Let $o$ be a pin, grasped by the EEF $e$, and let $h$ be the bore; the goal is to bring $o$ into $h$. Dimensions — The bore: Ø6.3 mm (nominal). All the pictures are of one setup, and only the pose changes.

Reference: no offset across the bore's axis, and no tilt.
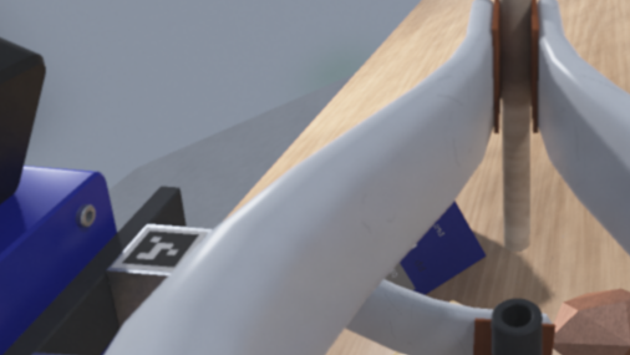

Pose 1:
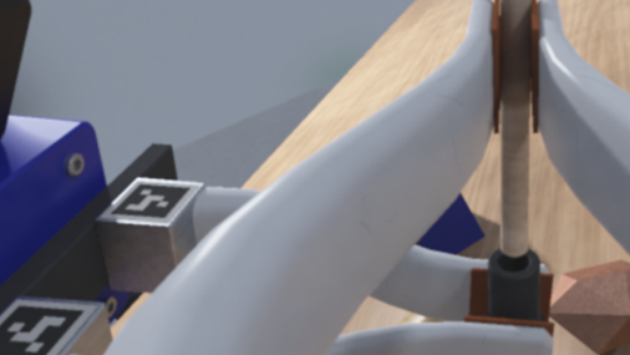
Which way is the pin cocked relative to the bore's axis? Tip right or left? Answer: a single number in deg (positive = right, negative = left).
-1
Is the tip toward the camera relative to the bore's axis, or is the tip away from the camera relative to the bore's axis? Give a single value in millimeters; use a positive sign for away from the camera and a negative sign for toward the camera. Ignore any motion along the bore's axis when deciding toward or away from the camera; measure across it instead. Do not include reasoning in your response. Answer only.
-3.7
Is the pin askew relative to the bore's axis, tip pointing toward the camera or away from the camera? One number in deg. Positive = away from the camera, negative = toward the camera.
-3
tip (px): (514,250)
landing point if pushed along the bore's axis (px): (514,273)

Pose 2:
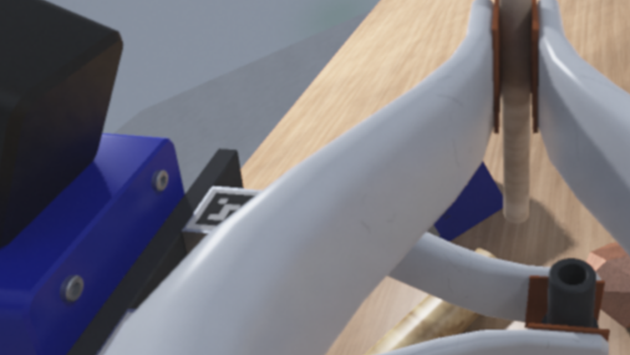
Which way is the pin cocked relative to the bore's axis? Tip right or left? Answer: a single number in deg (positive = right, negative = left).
0
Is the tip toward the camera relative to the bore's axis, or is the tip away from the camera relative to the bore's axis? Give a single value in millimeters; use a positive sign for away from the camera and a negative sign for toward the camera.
-1.3
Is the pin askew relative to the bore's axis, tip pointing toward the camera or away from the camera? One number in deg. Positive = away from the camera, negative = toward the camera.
+8
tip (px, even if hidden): (516,215)
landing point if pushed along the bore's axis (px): (516,276)

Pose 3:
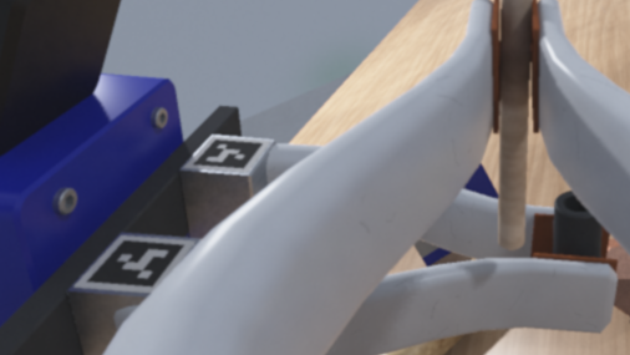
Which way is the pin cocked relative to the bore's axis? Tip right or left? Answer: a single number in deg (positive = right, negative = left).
-2
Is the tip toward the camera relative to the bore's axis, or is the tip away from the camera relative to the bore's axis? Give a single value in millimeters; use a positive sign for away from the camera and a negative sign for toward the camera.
-14.6
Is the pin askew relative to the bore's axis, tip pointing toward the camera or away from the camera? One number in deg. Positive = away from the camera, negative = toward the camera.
+1
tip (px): (511,243)
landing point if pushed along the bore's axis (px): (511,244)

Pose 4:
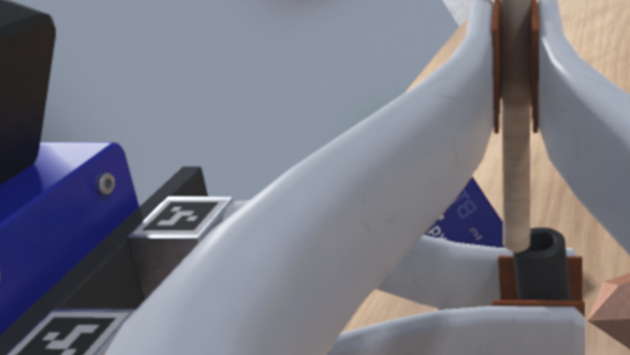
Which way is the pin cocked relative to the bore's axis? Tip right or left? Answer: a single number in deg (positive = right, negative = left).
-5
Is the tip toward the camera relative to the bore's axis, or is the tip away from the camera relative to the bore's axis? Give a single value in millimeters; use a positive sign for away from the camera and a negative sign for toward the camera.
-1.2
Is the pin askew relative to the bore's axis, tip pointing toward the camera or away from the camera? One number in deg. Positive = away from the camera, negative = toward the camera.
+4
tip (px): (516,245)
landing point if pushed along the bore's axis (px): (516,247)
